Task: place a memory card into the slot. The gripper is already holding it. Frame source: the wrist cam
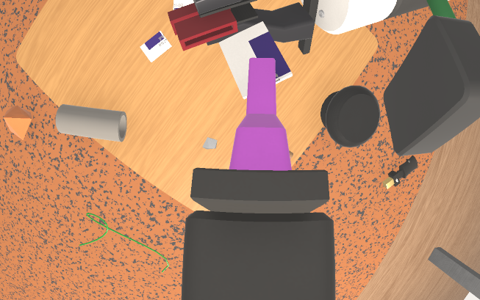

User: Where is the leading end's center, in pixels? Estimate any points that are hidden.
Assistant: (241, 32)
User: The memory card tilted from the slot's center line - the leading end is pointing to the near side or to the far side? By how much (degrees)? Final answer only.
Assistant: 8.3° to the near side
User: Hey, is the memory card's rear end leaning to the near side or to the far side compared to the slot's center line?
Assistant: far side
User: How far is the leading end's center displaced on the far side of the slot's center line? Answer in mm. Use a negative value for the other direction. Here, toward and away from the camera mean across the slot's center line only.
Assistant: +3.5
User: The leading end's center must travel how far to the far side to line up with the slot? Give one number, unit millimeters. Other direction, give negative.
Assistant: -3.5
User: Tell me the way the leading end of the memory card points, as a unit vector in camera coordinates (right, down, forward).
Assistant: [-0.40, -0.84, 0.37]
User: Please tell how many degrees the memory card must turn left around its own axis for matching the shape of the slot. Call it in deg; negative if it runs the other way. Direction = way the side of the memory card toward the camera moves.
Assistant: -12.7
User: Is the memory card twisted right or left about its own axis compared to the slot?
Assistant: left
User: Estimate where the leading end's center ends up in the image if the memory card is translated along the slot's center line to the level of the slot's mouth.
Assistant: (237, 26)
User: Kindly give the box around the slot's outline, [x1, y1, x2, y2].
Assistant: [184, 25, 233, 46]
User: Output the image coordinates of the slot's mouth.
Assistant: (209, 35)
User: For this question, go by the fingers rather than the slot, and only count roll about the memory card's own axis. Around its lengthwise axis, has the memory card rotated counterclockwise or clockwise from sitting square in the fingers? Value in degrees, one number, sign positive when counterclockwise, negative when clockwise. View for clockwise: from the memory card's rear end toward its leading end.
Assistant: +14.7
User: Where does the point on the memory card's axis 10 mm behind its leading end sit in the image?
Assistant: (248, 48)
